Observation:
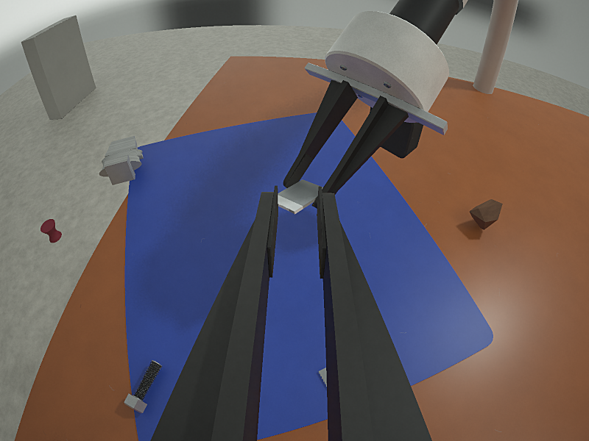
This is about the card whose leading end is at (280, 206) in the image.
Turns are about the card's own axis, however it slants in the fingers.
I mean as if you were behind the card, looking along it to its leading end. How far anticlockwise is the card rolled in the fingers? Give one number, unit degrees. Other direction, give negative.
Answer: -13.7
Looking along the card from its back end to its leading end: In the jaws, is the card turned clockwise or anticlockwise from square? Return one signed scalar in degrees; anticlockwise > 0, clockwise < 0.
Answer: -13.7
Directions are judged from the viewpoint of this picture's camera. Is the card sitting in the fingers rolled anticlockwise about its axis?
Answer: Yes
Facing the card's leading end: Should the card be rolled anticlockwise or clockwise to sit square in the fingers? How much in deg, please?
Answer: Clockwise, 13.7 degrees
